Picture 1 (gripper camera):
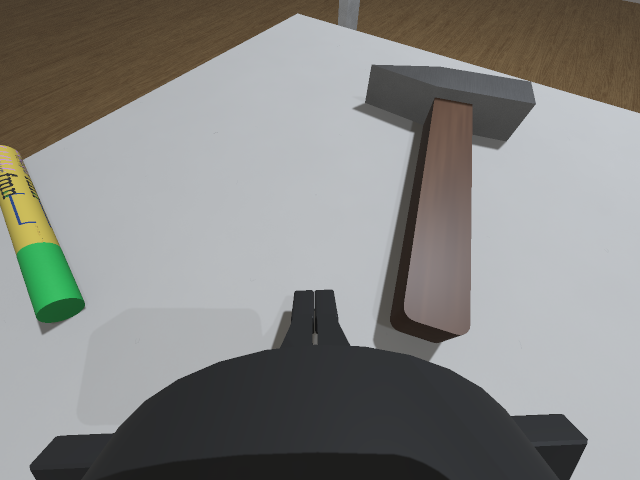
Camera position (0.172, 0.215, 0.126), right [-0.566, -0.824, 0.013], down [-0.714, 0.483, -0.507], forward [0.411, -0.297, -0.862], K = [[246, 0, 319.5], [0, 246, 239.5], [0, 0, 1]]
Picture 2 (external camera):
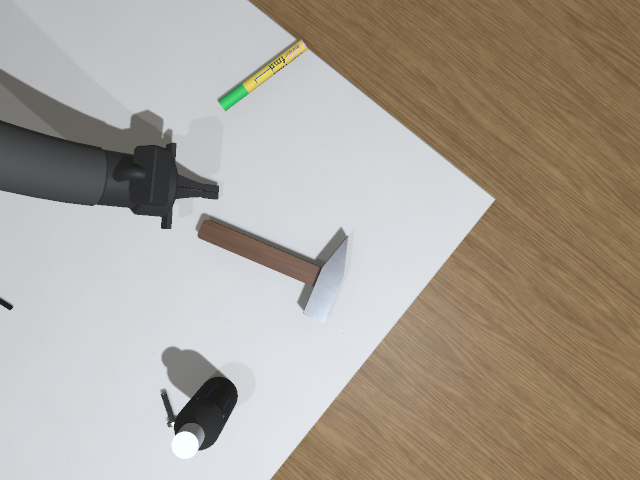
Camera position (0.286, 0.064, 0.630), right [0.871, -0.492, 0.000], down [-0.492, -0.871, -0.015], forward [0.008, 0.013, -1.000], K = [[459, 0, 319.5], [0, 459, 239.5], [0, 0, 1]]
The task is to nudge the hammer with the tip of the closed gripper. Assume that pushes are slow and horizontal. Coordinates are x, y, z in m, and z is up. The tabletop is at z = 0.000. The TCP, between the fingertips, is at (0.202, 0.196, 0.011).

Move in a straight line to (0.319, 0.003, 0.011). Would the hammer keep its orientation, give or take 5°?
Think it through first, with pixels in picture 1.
The push goes from (314, 297) to (418, 74).
In picture 1, it goes mostly up.
The center of mass is at (453, 107). Projected to the push's height, it's at (451, 111).
The push's line passes left of the center of mass.
Pushing up, left of the center of mass, turns it clockwise.
Answer: No.

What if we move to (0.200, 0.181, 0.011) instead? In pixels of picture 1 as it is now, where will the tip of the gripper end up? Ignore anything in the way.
(341, 284)

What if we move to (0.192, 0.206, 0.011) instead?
(307, 329)
